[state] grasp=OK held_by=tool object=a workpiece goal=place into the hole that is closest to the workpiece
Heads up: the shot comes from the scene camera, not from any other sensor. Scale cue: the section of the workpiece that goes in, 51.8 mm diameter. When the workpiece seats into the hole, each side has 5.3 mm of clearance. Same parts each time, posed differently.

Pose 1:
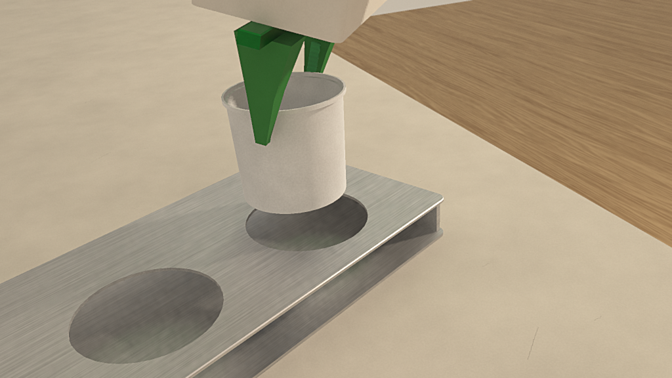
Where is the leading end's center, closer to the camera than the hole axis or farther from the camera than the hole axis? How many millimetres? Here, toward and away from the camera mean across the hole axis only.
Farther, 5.5 mm
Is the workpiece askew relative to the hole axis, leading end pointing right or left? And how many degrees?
0°
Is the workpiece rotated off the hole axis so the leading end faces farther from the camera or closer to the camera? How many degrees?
0°
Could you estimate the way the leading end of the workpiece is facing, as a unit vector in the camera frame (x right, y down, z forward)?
[0.07, 0.89, 0.45]

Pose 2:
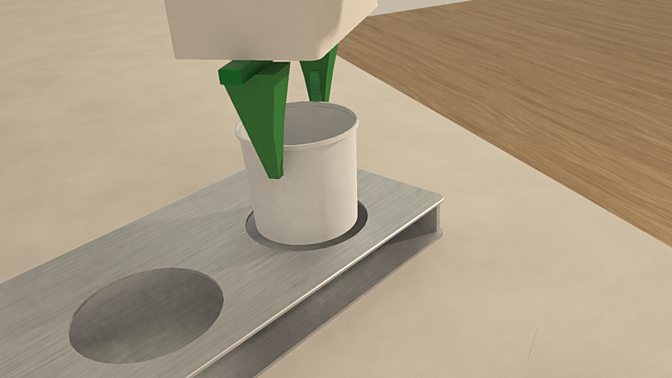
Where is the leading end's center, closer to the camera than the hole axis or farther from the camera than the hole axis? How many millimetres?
0.0 mm
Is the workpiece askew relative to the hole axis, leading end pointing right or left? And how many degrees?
0°
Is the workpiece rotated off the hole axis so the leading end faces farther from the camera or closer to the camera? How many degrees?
0°
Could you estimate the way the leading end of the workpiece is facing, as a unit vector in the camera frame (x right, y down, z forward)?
[0.07, 0.89, 0.45]

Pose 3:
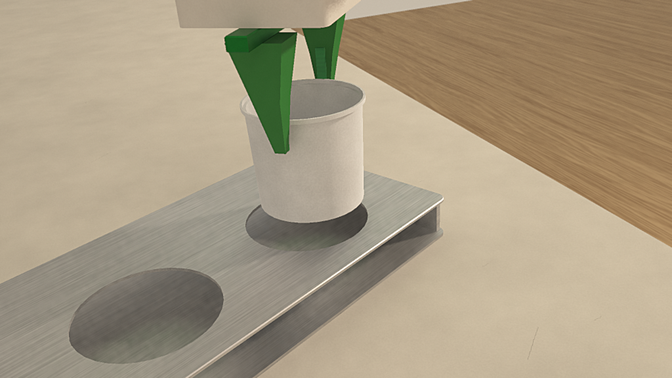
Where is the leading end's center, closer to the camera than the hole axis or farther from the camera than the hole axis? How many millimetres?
Farther, 0.7 mm
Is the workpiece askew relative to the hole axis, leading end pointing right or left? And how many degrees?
0°
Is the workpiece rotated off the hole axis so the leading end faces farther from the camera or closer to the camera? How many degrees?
0°
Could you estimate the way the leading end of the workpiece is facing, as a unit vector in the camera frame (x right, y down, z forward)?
[0.07, 0.89, 0.45]

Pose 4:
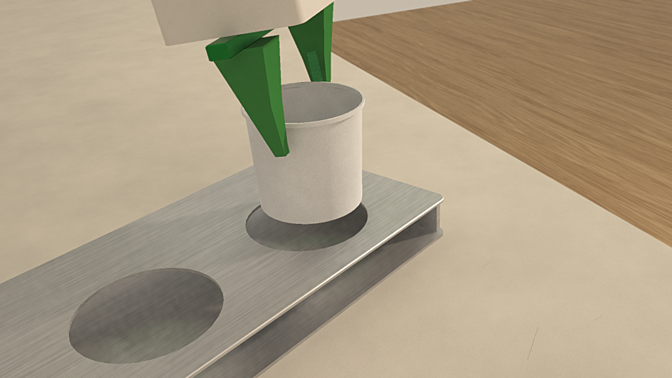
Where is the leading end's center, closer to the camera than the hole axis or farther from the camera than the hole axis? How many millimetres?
Farther, 4.6 mm
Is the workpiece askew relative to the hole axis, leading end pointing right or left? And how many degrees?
0°
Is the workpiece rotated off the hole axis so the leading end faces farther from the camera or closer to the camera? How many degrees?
Farther, 1°
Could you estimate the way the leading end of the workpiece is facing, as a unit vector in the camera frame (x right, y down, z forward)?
[0.06, 0.88, 0.46]

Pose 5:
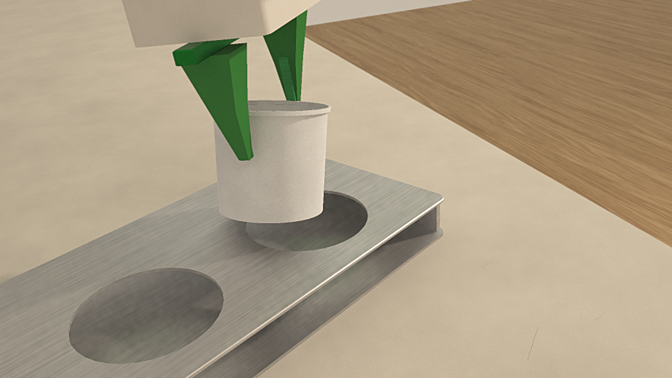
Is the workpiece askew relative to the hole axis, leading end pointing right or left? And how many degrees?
Left, 6°
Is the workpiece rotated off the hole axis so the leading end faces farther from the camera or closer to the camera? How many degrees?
Closer, 13°
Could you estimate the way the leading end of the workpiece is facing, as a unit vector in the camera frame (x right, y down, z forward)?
[-0.02, 0.97, 0.23]

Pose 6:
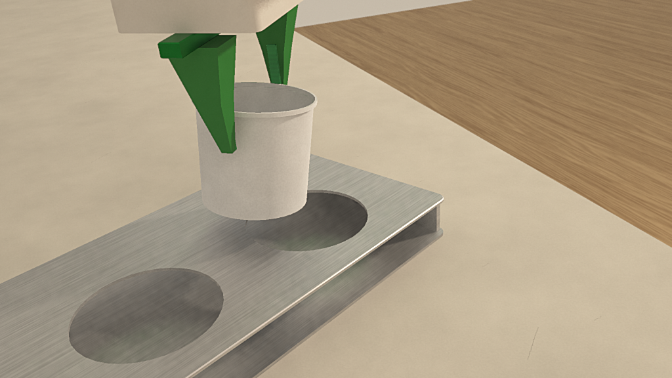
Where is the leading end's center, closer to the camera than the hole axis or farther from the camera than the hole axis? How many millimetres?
Farther, 3.6 mm
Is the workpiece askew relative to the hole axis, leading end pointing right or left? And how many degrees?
Left, 7°
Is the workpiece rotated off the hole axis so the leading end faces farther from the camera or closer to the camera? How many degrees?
Closer, 4°
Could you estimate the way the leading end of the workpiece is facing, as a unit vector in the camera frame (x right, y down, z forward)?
[-0.05, 0.92, 0.38]

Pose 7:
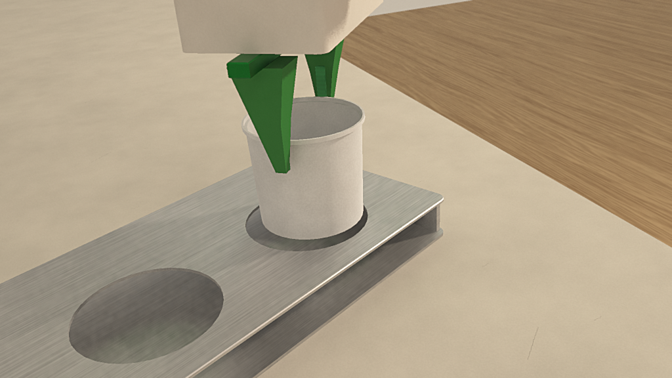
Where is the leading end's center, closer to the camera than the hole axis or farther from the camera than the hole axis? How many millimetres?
Farther, 1.4 mm
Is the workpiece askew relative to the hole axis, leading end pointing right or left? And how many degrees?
0°
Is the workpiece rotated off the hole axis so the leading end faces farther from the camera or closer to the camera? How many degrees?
0°
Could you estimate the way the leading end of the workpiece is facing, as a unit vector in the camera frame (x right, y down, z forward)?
[0.07, 0.89, 0.45]

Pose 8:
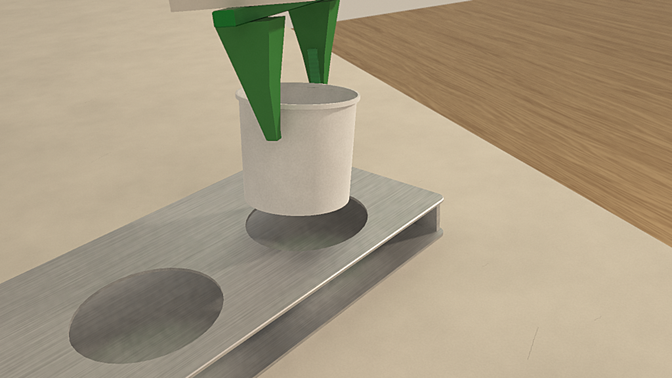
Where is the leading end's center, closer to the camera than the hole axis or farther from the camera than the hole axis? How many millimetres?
Closer, 1.5 mm
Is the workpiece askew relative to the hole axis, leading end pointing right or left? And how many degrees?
Left, 6°
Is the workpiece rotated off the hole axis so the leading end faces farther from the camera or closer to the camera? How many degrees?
Closer, 7°
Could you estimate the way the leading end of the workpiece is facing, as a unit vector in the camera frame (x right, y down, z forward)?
[-0.03, 0.94, 0.33]
